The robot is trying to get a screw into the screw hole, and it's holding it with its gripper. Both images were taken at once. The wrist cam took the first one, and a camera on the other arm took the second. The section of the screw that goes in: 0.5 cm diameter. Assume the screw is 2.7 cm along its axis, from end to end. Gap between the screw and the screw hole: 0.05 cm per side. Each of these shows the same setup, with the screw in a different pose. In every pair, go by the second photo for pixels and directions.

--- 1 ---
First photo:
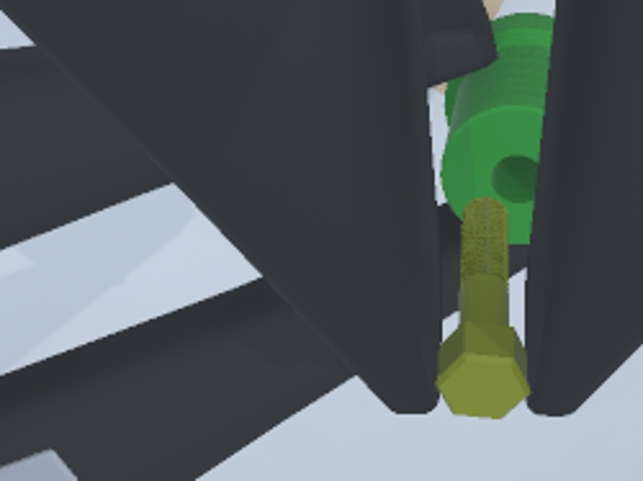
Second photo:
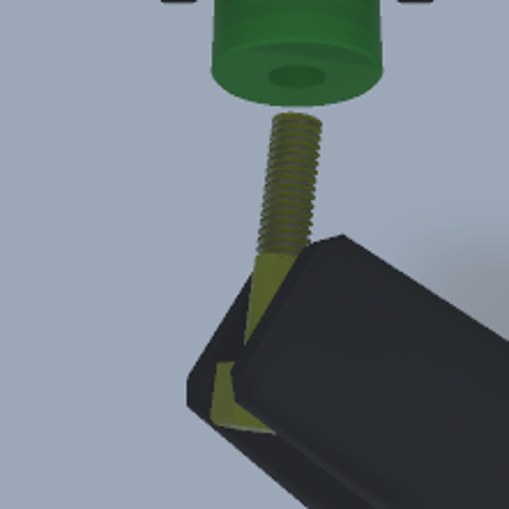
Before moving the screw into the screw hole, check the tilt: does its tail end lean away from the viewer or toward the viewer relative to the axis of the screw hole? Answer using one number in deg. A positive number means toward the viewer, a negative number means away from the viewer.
-2

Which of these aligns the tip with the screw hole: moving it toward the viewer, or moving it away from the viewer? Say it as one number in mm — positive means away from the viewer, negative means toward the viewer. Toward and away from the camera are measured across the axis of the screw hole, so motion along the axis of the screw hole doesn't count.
3

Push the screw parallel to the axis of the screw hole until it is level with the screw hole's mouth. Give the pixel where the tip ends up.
[297, 63]

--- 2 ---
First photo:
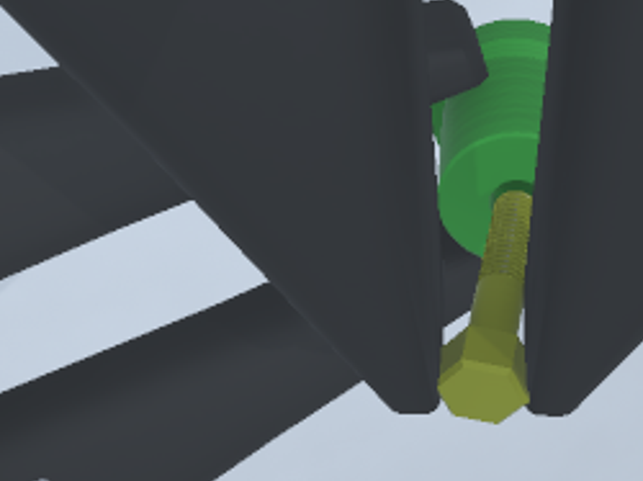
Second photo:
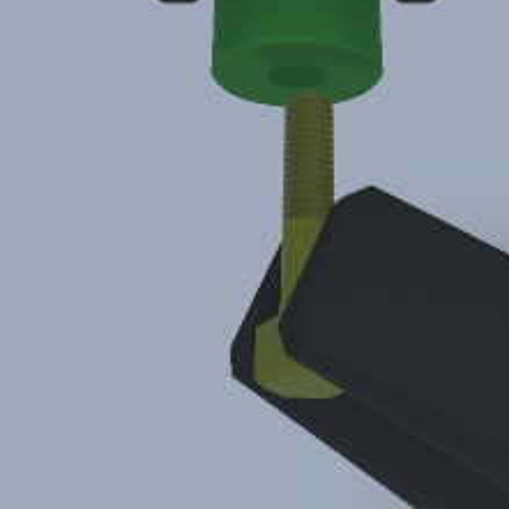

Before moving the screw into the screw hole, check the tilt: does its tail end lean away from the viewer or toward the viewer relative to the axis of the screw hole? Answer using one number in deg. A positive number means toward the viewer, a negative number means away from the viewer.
9

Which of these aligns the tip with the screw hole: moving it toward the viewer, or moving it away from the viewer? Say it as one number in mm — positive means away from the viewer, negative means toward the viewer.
0

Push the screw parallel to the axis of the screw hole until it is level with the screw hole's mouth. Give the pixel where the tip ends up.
[308, 78]

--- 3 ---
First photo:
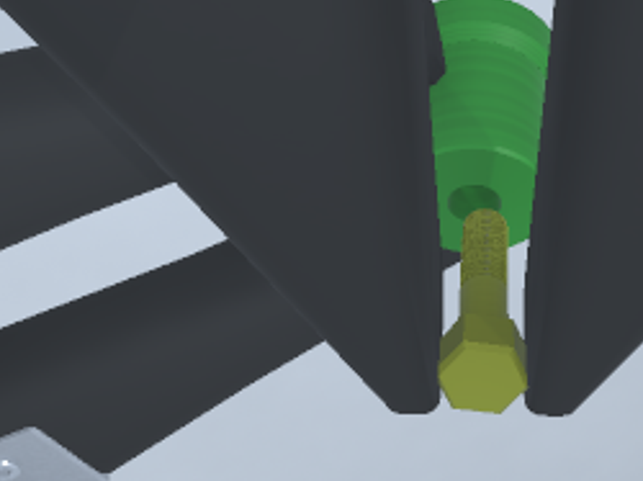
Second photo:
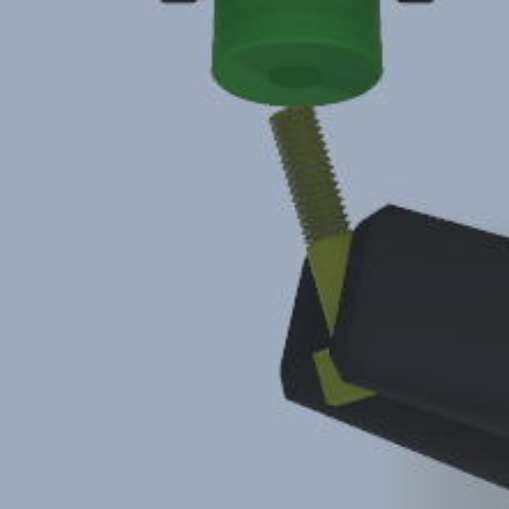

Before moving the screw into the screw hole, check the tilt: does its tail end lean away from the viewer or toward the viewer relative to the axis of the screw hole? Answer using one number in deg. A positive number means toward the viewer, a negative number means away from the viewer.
-7

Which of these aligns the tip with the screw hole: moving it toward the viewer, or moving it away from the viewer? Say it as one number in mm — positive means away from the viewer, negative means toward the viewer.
-1

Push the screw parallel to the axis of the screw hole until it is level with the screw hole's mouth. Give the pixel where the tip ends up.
[291, 81]

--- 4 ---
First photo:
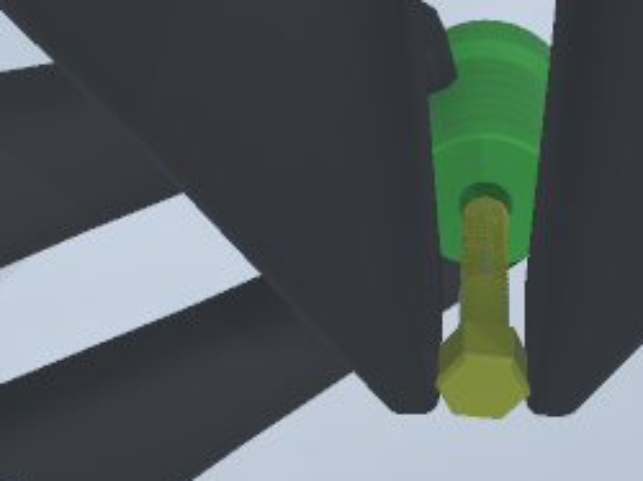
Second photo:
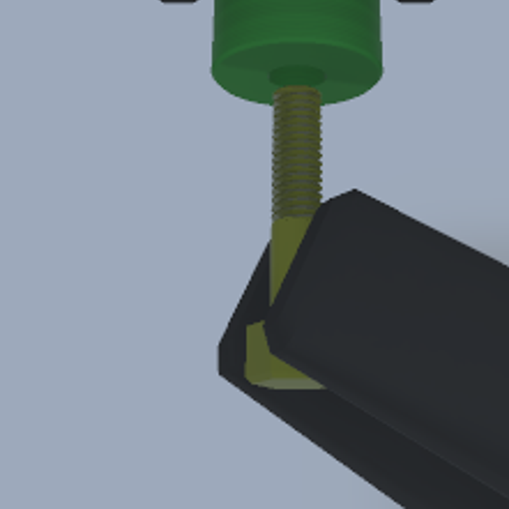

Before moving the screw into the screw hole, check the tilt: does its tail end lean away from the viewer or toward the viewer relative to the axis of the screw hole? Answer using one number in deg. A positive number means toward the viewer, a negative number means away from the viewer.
0

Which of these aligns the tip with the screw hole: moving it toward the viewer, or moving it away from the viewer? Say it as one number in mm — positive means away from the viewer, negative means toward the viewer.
0

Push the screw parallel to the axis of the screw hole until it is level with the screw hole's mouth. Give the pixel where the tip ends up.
[297, 77]

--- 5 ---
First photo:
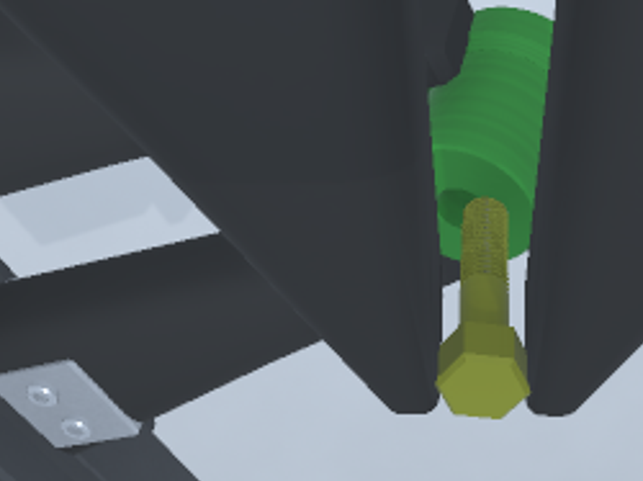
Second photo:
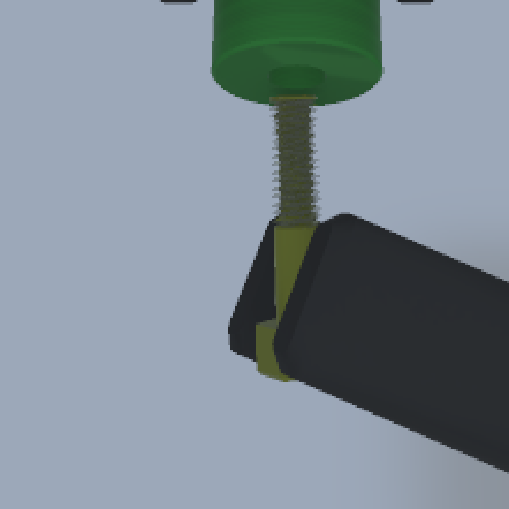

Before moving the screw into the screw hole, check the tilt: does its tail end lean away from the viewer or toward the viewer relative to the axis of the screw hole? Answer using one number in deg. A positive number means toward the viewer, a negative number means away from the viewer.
-19

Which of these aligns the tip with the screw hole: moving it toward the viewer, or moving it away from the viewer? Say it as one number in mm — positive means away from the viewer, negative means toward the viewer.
-3

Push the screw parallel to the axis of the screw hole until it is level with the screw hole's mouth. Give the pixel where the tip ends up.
[292, 88]

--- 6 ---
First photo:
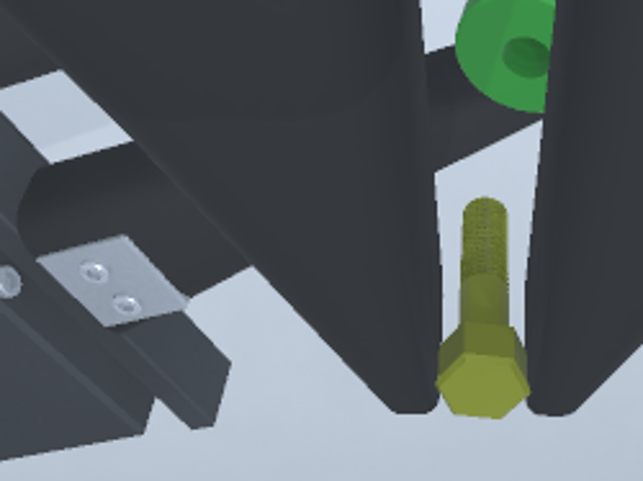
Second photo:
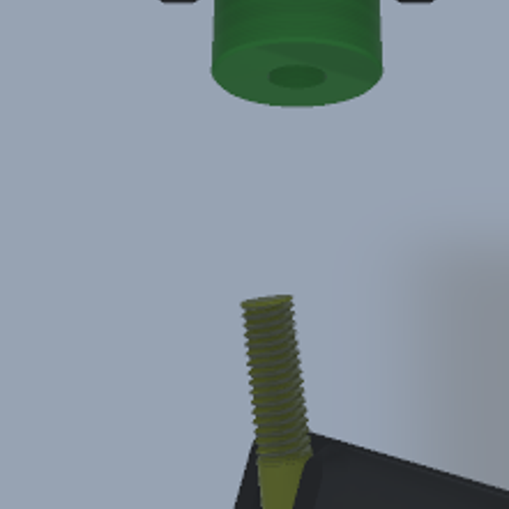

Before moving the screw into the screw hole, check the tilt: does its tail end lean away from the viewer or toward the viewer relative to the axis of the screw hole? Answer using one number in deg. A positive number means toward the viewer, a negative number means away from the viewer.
-16

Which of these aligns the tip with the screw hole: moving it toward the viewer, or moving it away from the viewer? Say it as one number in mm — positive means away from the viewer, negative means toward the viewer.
1

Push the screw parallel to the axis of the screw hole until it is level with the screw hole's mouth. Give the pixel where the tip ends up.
[269, 72]
